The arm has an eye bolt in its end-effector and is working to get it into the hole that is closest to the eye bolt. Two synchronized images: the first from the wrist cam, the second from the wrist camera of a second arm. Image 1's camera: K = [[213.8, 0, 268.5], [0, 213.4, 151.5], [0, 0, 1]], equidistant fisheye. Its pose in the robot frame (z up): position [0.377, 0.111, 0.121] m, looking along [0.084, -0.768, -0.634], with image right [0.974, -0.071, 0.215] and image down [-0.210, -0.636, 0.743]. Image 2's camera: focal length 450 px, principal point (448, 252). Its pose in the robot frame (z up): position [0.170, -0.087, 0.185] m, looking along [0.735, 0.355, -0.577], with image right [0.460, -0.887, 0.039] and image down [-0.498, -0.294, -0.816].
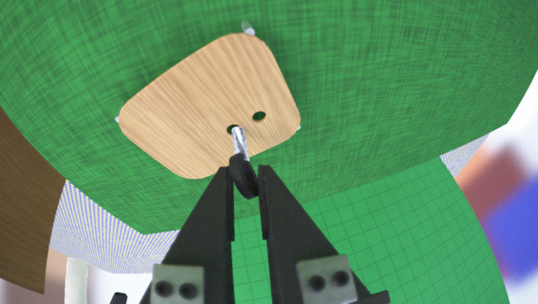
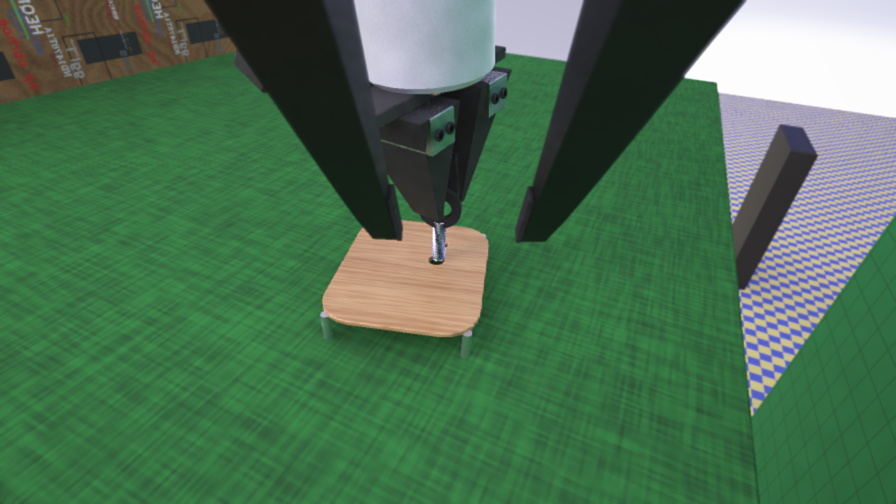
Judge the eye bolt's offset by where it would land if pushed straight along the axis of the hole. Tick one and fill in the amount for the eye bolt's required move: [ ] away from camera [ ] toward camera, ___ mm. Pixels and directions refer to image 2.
Toward camera, 1.8 mm
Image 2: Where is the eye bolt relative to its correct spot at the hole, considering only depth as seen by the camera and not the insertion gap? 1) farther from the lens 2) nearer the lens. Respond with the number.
1
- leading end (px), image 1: (237, 130)
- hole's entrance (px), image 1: (233, 130)
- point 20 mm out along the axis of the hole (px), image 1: (237, 153)
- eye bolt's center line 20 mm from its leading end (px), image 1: (241, 153)
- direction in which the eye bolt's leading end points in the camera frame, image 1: [-0.21, -0.74, 0.64]
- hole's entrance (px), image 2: (436, 260)
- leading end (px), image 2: (438, 257)
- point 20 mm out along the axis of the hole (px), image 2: (437, 233)
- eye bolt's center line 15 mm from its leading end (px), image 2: (439, 237)
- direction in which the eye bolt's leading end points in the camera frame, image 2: [-0.04, 0.81, 0.58]
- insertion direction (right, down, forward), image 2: [-0.04, 0.82, 0.58]
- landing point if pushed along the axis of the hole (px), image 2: (438, 258)
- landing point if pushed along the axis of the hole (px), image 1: (237, 129)
